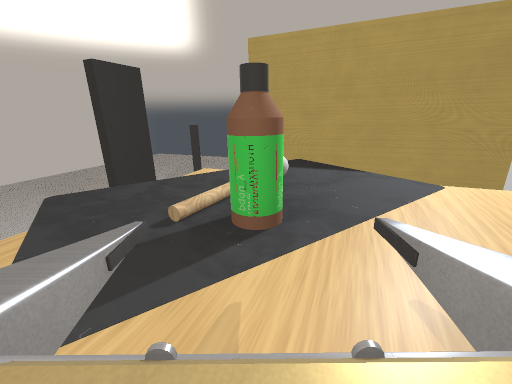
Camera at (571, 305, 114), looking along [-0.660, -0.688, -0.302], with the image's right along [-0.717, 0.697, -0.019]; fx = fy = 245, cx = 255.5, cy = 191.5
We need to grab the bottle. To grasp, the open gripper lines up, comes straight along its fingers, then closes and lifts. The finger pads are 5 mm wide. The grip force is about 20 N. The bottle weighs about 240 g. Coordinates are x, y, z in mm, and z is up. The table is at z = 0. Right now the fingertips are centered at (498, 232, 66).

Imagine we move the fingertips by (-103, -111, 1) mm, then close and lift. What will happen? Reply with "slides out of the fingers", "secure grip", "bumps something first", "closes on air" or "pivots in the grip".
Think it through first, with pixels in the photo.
Open fingertips: (205, 162) and (304, 160)
Their height above the table: 67 mm
Way in: clear.
The fingers overlap it by 24 mm from their tips.
Width at the pads: 56 mm
Once gripped, the pads press on it about 10° from head-on.
Weight: about 240 g
Center of mass: (255, 161)
The pads can hold that.
Answer: secure grip
